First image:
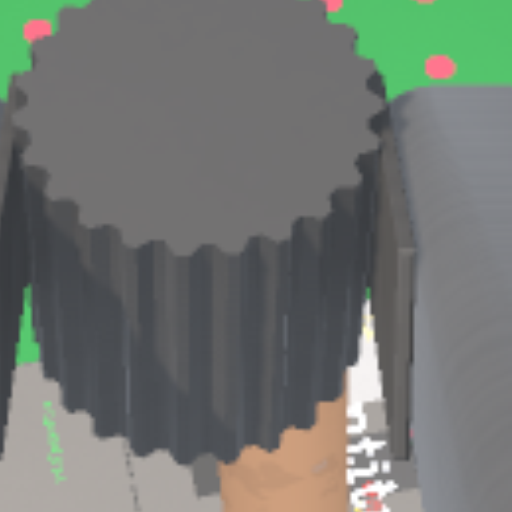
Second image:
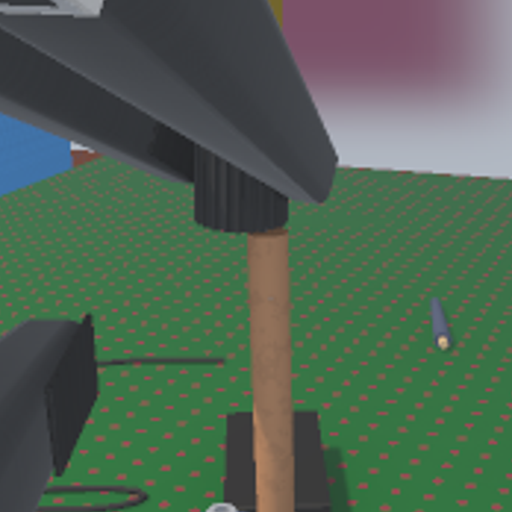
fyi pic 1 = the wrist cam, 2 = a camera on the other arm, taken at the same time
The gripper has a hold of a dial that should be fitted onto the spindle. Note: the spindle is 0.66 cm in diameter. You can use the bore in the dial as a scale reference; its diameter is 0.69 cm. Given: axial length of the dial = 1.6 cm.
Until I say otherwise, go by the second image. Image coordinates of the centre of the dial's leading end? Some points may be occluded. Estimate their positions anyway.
(241, 219)
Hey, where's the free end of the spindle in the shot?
(267, 231)
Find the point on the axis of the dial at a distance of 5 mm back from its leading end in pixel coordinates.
(241, 189)
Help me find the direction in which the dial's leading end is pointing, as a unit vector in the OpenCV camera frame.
[-0.03, 0.94, 0.33]
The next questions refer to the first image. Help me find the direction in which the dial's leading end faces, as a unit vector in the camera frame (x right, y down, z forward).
[0.00, 0.64, 0.77]
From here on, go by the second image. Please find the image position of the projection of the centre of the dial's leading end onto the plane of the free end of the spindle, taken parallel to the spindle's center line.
(241, 232)
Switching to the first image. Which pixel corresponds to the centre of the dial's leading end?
(198, 319)
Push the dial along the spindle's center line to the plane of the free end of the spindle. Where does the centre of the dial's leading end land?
(200, 343)
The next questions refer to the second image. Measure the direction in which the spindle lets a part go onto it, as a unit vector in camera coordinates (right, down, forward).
[0.01, 0.95, 0.31]
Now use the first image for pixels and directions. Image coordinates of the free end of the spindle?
(277, 305)
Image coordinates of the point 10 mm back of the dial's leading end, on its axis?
(198, 190)
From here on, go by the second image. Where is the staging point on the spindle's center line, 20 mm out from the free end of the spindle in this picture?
(264, 106)
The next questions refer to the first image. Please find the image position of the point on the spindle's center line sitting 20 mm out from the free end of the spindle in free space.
(267, 31)
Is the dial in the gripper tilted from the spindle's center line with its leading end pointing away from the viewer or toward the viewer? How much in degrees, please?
0 degrees
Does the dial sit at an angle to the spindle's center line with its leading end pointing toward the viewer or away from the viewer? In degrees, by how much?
0 degrees
